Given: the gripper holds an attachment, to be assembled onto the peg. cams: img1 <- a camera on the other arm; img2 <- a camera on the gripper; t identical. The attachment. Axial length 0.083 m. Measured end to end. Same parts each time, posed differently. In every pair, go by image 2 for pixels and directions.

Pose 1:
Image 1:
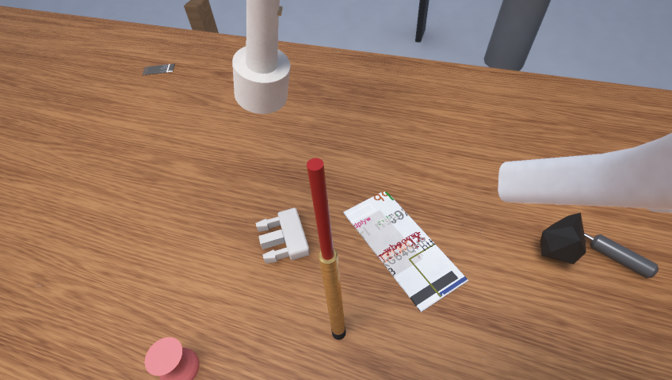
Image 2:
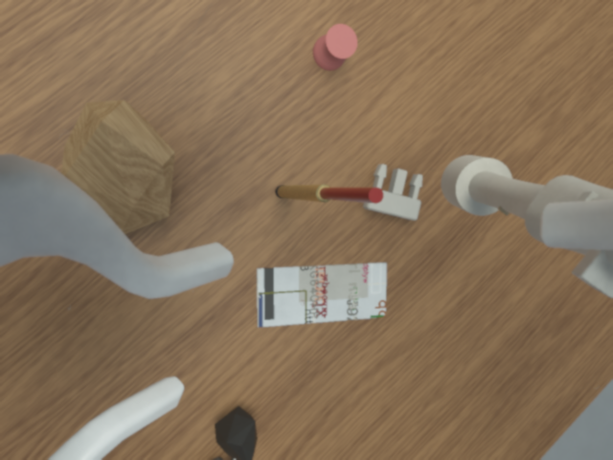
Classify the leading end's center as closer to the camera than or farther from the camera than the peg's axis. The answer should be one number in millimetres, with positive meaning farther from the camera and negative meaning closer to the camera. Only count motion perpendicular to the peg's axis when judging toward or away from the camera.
25

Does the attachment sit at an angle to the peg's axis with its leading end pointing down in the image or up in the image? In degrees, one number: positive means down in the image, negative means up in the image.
-8

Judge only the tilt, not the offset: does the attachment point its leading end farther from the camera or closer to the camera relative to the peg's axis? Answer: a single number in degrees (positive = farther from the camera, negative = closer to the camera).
13

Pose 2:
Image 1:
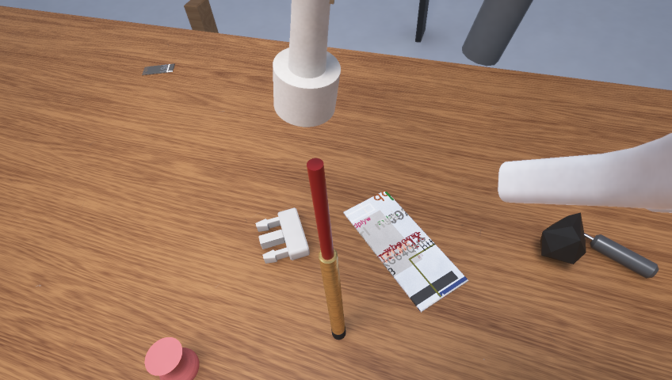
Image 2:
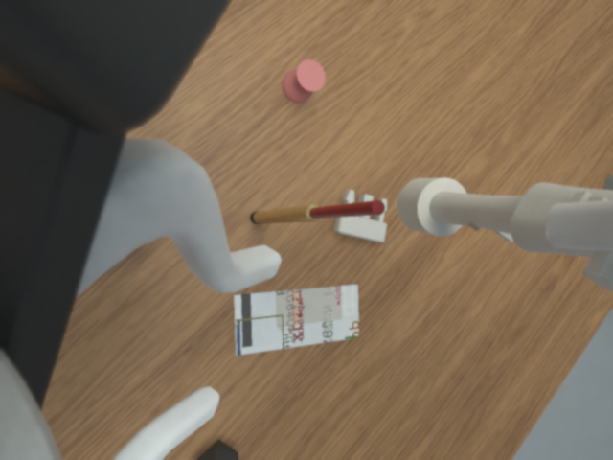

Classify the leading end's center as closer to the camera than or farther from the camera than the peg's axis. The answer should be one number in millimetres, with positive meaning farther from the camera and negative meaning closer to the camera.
2

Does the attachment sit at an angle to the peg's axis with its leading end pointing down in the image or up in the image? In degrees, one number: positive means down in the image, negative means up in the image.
-5

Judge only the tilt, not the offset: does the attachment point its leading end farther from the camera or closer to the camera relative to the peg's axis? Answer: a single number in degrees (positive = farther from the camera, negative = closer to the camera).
9
